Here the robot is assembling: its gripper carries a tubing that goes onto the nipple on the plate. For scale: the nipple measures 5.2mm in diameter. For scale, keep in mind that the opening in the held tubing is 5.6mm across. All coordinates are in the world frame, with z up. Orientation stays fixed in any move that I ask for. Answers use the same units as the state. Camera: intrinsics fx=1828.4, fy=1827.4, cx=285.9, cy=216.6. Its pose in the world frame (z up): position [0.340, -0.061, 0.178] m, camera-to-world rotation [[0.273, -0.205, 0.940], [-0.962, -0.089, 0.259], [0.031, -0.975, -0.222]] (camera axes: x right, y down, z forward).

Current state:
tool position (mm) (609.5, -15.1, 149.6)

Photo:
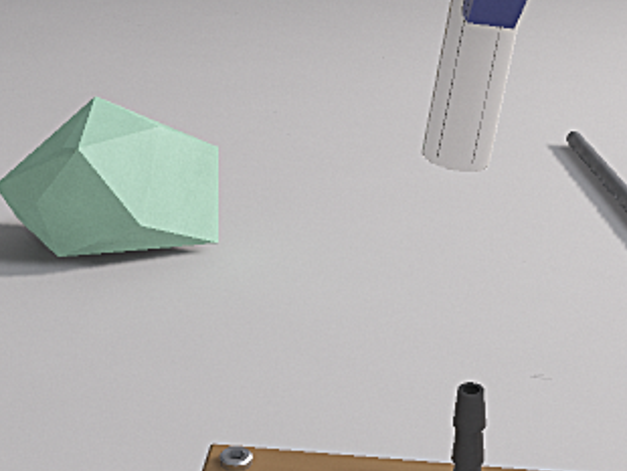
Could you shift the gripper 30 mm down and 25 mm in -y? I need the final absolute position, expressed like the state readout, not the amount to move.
(609.5, -40.1, 119.6)
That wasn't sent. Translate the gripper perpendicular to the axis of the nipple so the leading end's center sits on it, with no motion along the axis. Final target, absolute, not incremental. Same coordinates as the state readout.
(593.6, -21.8, 144.9)
